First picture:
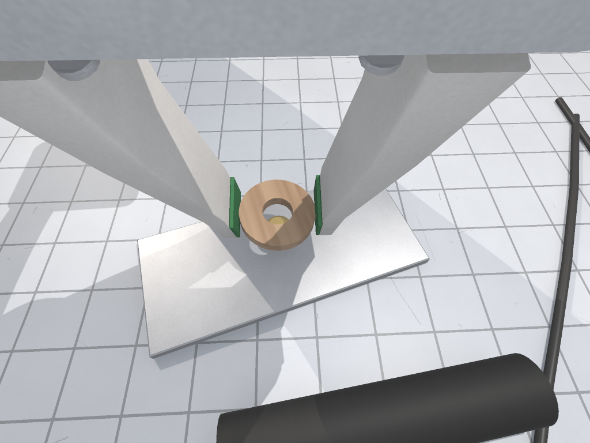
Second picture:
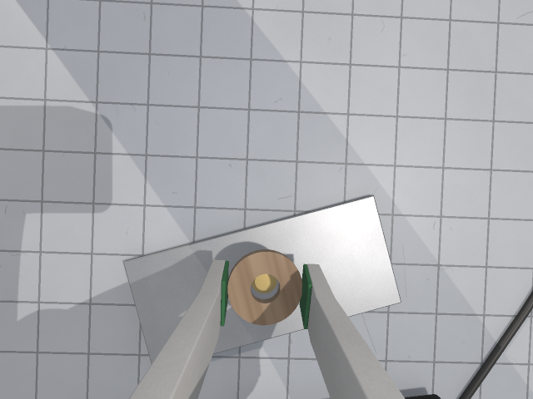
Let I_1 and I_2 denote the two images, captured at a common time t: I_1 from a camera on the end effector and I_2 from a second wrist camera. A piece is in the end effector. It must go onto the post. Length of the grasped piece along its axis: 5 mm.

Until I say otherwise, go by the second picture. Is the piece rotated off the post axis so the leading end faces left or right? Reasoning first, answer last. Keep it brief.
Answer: Leading end at [264, 285]
10 mm back along its center line: [266, 292]
If it were straight, that would be at [265, 290]
The difference has a component of 1.6 px right
At about 2.27 px/mm, that's 1.6 / 2.27 = 0.7 mm
Its back end leans asin(0.7 / 10) = 4° that way, so its leading end points left
=> left
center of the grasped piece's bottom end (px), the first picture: [277, 216]
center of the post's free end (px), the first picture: [278, 224]
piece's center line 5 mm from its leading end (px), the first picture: [277, 211]
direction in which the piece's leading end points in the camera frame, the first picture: [-0.08, 0.49, 0.87]
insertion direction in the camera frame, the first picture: [-0.01, 0.53, 0.85]
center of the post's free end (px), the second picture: [264, 281]
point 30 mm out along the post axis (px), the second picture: [265, 299]
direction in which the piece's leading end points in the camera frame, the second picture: [-0.10, -0.07, 0.99]
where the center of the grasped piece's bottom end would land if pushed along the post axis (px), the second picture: [264, 281]
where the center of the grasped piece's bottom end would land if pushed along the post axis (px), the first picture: [278, 224]
